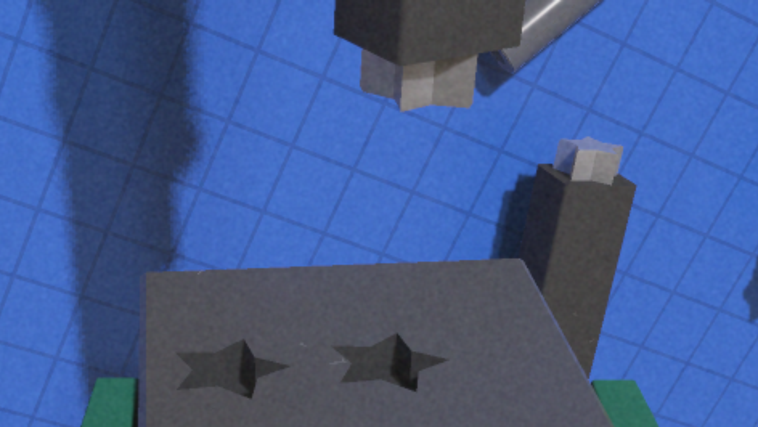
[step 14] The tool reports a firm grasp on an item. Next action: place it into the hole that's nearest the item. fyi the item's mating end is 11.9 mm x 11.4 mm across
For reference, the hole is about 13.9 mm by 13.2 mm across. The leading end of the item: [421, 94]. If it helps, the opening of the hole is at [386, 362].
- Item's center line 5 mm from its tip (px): [425, 45]
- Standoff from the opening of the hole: 30.5 mm
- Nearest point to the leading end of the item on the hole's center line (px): [400, 98]
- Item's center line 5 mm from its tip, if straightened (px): [424, 45]
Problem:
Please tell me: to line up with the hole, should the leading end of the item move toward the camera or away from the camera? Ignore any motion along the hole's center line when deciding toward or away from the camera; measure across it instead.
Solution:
Toward
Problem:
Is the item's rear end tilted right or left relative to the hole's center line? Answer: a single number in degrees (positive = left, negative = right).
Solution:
-1
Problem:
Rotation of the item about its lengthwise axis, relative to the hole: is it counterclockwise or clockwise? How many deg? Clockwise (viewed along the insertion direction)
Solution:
Counterclockwise, 25°
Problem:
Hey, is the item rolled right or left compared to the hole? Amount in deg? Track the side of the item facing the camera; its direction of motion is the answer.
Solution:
Right, 25°
